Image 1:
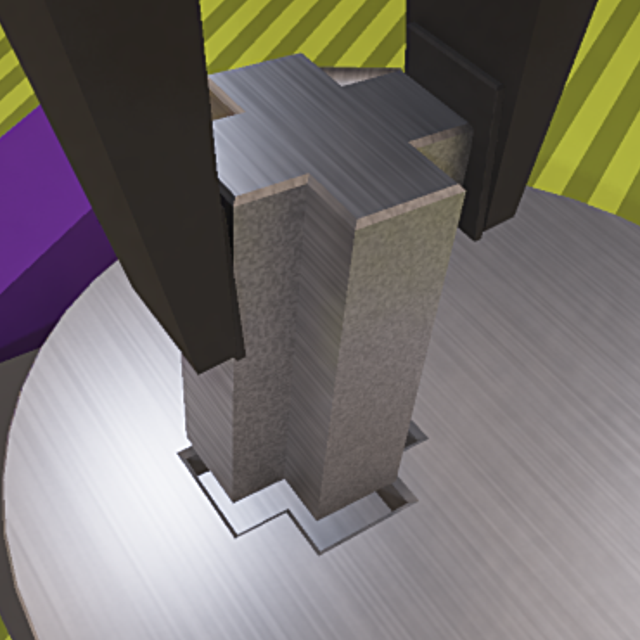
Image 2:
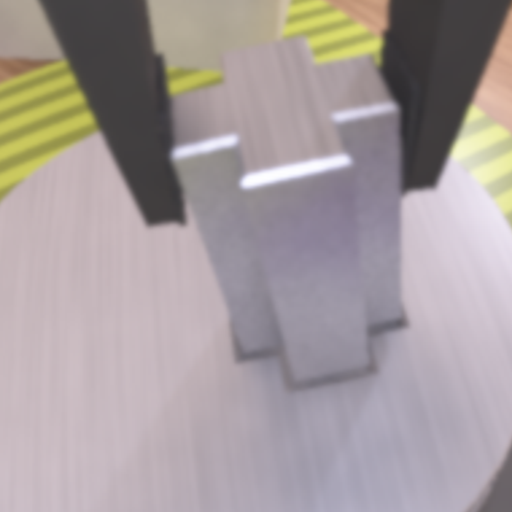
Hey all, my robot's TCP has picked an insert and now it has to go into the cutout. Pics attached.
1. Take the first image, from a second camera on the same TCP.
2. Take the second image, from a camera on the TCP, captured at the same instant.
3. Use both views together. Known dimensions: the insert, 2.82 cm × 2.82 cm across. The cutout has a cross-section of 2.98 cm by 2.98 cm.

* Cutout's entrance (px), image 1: [304, 445]
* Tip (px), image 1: [298, 430]
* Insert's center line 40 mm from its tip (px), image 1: [320, 186]
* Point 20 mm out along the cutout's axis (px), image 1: [311, 345]
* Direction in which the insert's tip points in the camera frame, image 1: [-0.09, 0.65, 0.76]
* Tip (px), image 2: [316, 308]
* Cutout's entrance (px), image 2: [314, 309]
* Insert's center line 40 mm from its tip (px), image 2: [284, 138]
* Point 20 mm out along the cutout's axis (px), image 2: [304, 237]
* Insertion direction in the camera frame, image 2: [0.12, 0.58, 0.80]
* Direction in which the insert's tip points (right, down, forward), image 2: [0.14, 0.58, 0.80]
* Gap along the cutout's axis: 2 mm
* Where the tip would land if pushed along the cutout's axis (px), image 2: [317, 314]
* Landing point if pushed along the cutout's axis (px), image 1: [298, 440]
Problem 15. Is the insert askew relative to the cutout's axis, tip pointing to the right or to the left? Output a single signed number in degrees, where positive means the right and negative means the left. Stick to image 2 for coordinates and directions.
+1
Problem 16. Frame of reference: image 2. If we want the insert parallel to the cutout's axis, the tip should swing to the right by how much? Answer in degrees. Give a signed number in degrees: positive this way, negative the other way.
-1
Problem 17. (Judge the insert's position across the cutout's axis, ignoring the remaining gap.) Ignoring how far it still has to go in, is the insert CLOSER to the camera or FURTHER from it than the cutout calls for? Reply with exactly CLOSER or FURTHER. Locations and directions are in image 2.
CLOSER
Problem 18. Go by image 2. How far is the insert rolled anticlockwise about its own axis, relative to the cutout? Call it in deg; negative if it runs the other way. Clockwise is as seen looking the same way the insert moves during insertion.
0
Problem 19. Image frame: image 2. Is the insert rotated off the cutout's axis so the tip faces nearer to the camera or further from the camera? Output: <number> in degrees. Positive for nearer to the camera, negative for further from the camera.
0
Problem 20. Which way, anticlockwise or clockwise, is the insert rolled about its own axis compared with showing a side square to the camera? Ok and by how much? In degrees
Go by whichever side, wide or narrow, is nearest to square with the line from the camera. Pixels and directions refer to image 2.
Anticlockwise, 3°
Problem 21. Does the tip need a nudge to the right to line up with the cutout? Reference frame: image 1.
Yes
